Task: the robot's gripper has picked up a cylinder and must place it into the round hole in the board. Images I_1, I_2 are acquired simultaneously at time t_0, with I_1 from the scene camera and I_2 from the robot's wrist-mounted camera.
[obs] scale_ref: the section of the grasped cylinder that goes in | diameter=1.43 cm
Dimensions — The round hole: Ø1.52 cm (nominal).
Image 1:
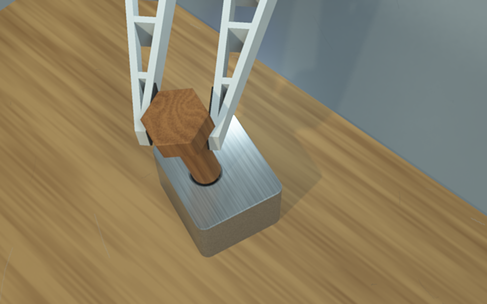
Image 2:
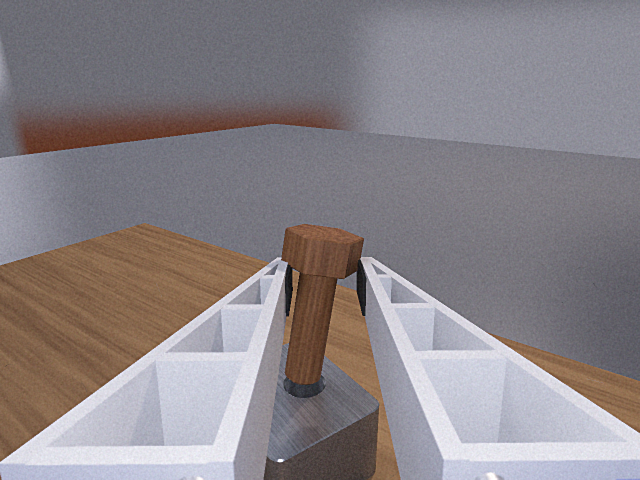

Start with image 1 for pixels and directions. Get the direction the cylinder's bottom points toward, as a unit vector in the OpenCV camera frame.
[0.18, 0.41, 0.89]

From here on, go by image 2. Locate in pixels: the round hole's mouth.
[304, 383]

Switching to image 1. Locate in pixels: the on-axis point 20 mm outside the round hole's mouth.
[203, 150]

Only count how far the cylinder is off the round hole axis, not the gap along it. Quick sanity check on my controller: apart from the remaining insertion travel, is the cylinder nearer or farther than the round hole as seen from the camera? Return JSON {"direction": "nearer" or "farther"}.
{"direction": "nearer"}

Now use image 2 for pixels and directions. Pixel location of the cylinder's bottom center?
[302, 377]

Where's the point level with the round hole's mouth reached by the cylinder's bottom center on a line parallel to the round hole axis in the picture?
[302, 381]

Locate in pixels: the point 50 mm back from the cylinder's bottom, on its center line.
[321, 255]

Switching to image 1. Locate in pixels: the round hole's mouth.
[205, 172]

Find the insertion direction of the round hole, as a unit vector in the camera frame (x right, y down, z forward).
[0.01, 0.53, 0.85]

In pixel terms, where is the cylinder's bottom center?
[206, 171]

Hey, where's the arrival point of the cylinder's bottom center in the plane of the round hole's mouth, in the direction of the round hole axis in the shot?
[207, 173]

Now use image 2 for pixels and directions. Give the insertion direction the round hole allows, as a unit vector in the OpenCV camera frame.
[0.00, 0.93, 0.36]

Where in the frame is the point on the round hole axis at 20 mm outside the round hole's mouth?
[303, 339]

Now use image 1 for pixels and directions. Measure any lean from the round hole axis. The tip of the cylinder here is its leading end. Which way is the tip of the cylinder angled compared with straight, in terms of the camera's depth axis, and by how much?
Away from the camera, 6°

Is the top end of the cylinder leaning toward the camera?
Yes

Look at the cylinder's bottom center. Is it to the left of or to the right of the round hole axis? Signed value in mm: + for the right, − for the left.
+0.8

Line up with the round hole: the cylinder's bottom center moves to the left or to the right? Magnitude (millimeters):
left, 0.8 mm

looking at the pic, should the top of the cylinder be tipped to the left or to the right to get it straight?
right

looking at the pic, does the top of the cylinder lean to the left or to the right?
left

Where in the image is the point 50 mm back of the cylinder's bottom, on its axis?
[179, 125]

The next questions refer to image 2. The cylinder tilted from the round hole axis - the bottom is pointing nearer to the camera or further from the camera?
nearer

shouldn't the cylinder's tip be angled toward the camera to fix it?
no
